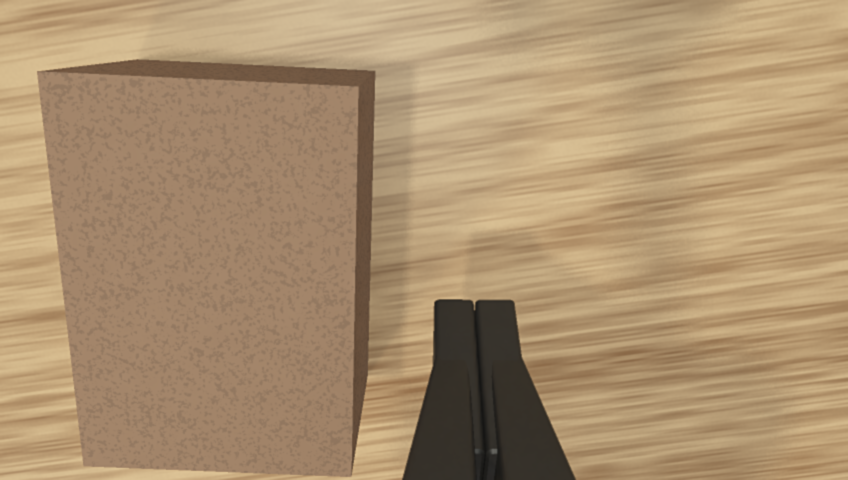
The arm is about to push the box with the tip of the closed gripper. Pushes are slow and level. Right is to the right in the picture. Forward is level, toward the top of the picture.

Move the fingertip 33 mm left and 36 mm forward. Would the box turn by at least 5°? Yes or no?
Yes

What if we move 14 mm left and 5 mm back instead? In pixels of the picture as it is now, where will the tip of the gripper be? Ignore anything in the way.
[405, 355]

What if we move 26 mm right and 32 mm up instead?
[649, 417]

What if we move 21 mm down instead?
[466, 293]
